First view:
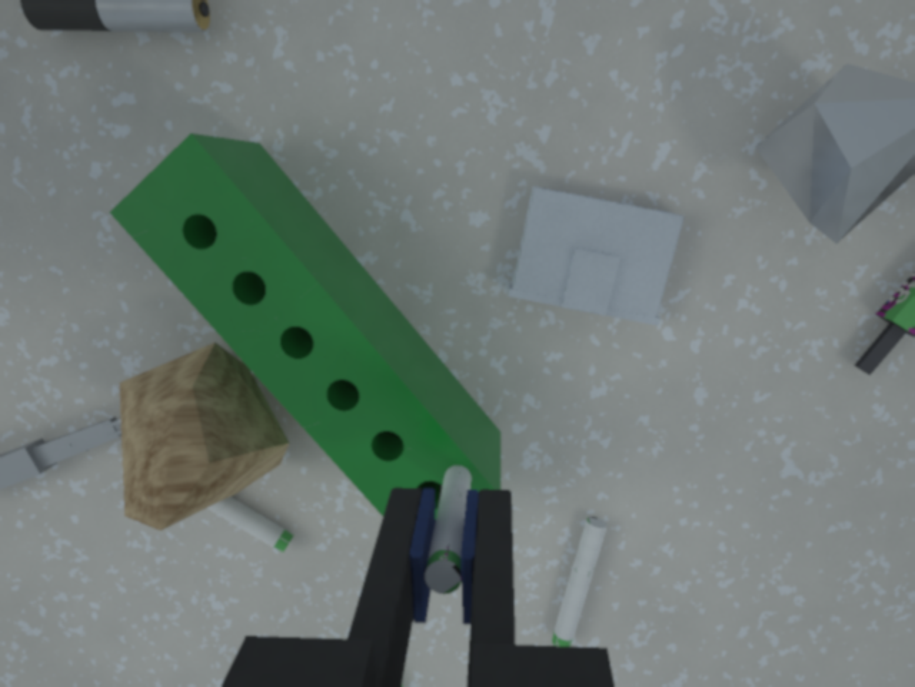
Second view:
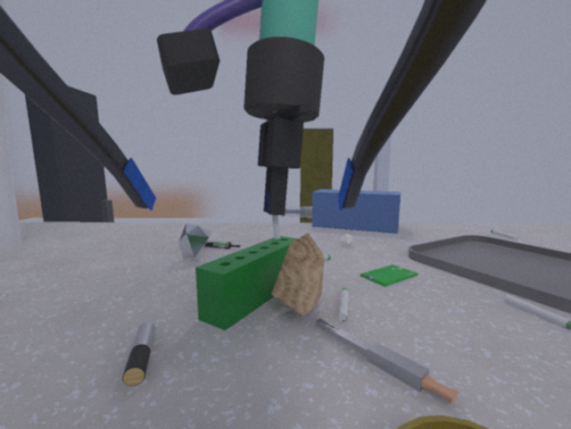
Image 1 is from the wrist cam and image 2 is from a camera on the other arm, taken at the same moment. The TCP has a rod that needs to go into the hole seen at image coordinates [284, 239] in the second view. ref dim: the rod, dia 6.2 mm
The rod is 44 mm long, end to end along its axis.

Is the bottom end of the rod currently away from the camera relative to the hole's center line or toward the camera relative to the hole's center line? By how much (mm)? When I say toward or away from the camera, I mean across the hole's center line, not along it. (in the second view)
Away, 4.6 mm
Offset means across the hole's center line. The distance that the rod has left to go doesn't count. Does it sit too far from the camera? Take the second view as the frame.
Yes.
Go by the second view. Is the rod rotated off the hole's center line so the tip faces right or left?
Right
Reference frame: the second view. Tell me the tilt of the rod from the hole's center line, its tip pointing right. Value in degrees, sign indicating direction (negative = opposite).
+5
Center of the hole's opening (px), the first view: [430, 495]
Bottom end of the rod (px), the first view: [457, 478]
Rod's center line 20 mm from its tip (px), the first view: [452, 515]
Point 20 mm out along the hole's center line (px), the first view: [420, 541]
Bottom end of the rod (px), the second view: [277, 237]
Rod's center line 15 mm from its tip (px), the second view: [275, 222]
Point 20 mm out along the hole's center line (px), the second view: [284, 218]
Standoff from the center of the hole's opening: 0.4 mm
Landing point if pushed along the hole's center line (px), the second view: [277, 238]
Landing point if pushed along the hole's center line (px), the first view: [457, 477]
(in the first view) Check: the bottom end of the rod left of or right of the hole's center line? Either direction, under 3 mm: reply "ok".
Right
